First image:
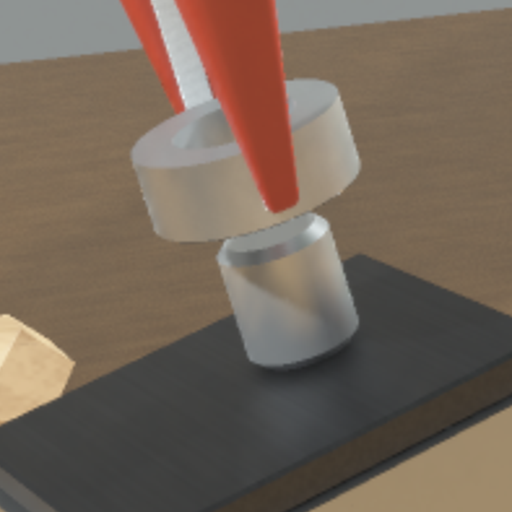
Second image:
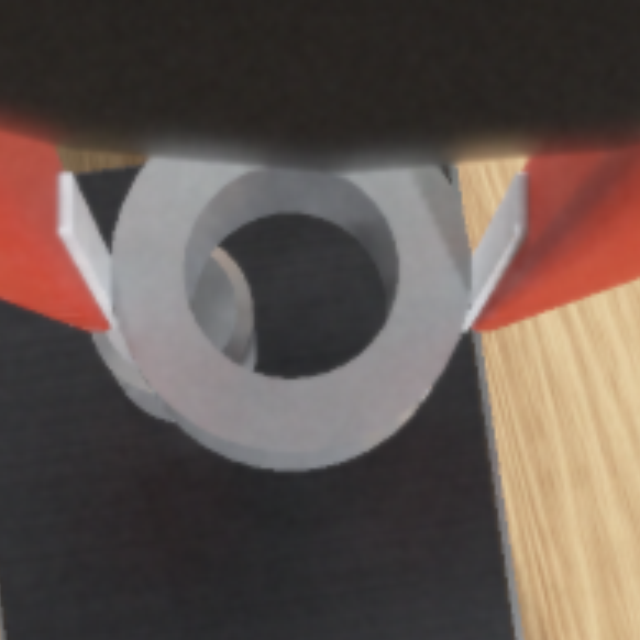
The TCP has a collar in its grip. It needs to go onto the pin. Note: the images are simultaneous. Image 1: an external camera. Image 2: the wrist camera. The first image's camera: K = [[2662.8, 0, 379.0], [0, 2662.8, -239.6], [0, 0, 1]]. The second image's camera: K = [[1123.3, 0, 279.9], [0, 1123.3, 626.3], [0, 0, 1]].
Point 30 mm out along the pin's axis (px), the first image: x=221, y=76
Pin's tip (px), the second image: x=169, y=308
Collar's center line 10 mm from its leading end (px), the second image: x=290, y=282
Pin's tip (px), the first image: x=269, y=230
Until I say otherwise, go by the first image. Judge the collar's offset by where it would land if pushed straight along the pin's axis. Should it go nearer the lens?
No
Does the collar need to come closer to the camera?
No.
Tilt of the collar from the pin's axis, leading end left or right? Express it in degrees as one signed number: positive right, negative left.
0
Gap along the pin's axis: 12 mm
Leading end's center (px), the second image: x=290, y=309
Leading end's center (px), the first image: x=257, y=196
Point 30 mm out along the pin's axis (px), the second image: x=139, y=223
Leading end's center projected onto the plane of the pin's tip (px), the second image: x=289, y=335
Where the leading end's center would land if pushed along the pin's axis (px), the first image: x=277, y=258
